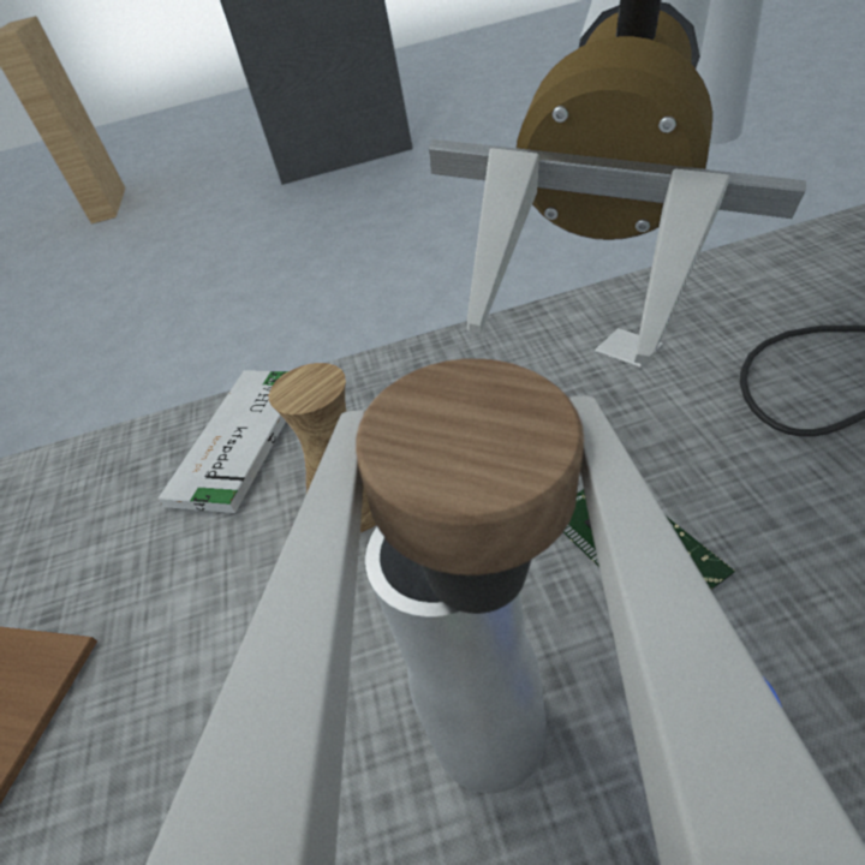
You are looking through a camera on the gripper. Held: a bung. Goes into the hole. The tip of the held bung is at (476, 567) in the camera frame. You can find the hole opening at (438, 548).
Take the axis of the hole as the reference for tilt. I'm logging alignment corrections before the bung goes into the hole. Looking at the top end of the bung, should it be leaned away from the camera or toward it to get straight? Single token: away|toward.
away
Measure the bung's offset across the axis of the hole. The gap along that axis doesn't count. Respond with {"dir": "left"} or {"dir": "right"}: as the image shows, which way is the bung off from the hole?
{"dir": "right"}
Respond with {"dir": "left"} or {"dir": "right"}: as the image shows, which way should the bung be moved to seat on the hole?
{"dir": "left"}
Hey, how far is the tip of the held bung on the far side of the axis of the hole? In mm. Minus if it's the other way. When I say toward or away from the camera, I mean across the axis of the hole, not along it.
-9.3
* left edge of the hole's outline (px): (379, 563)
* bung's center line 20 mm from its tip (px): (473, 513)
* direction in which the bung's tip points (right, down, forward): [0.08, 0.69, 0.72]
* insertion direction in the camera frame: [0.17, 0.71, 0.68]
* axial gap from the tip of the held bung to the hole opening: 2.4 mm
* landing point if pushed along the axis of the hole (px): (477, 573)
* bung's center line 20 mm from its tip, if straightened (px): (464, 511)
